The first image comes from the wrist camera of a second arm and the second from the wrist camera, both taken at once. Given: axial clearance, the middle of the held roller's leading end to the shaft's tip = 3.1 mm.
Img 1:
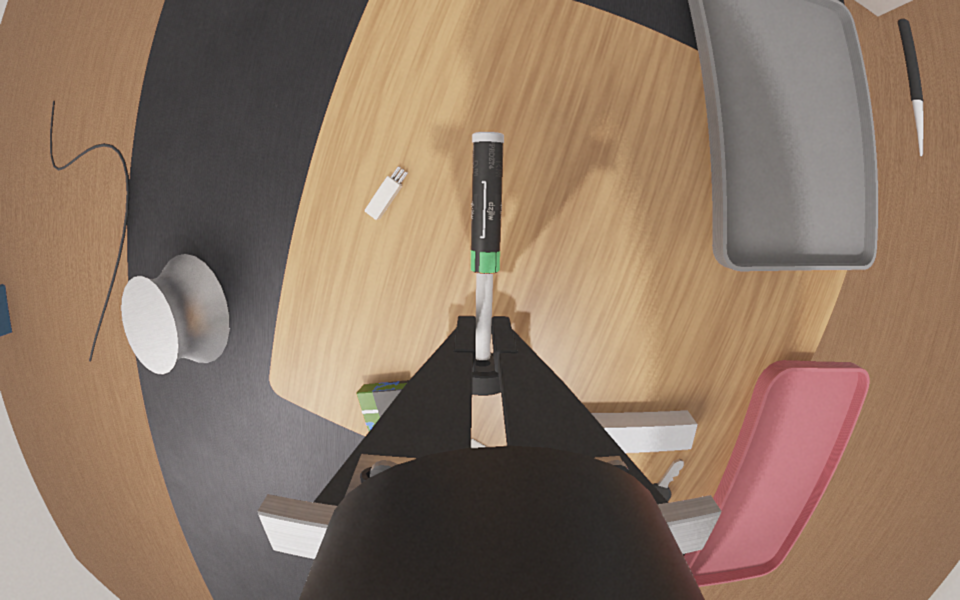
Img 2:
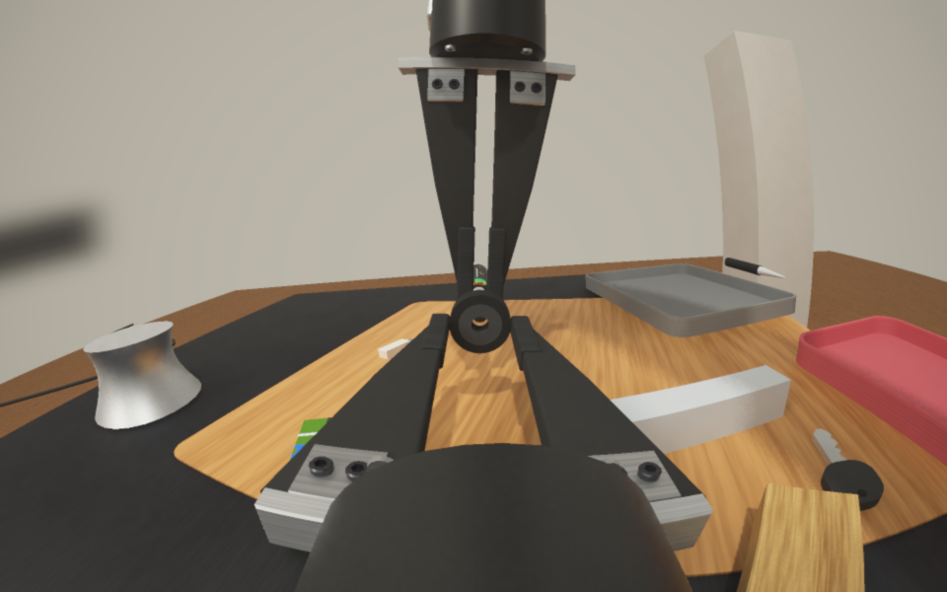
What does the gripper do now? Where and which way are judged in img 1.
It's lined up and straight, so guide it straight on.
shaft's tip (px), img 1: x=482, y=356
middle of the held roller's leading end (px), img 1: x=482, y=362
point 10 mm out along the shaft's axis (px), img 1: x=481, y=376
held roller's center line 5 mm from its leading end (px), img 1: x=481, y=372
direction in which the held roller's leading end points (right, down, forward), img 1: [0.03, -0.96, -0.27]
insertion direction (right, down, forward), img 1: [0.02, -0.97, -0.26]
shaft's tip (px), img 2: x=479, y=315
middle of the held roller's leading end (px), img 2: x=480, y=317
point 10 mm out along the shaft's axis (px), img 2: x=480, y=322
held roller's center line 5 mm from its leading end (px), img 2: x=480, y=321
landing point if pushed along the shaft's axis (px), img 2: x=479, y=315
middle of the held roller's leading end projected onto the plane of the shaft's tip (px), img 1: x=482, y=356
